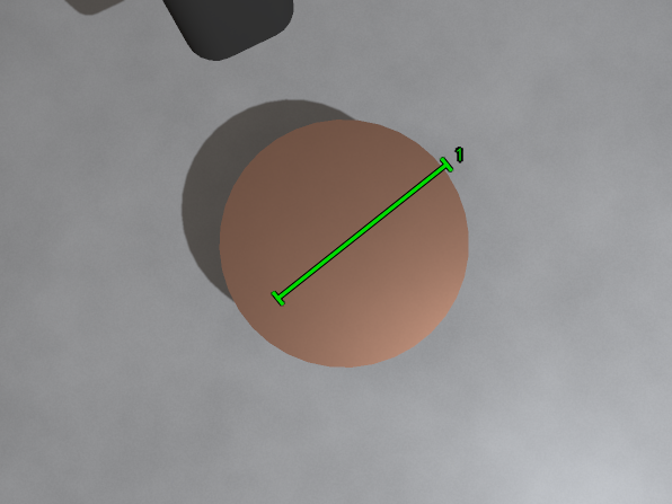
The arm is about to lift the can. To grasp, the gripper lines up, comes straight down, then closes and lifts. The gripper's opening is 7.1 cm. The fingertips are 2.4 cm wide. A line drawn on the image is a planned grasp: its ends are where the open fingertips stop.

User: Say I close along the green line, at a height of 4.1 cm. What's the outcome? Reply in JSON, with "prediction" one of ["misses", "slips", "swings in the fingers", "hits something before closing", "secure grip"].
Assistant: {"prediction": "misses"}
